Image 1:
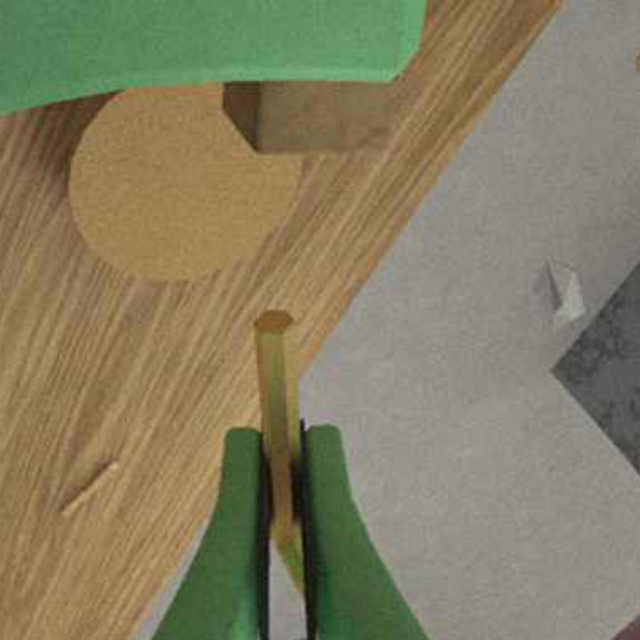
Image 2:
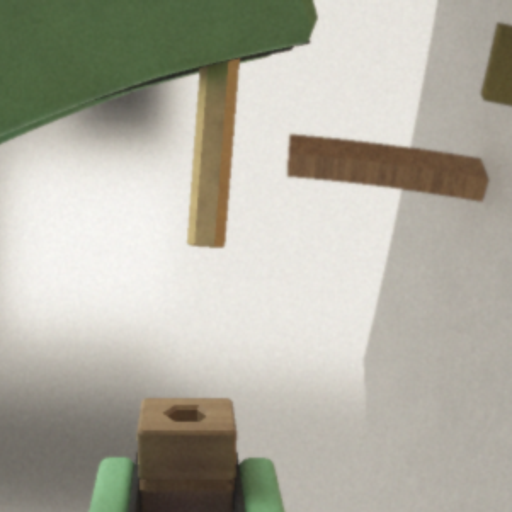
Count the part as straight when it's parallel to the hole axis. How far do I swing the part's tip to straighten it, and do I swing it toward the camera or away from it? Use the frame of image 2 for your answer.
7.7°, away from the camera

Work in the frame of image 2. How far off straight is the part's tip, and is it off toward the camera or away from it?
7.7°, toward the camera

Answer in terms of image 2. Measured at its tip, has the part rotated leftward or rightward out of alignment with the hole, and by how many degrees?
Leftward, 3.9°

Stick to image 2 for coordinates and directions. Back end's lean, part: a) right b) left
a

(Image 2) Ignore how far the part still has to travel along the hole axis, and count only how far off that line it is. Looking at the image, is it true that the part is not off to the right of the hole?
No

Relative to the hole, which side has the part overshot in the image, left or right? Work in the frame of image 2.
Right
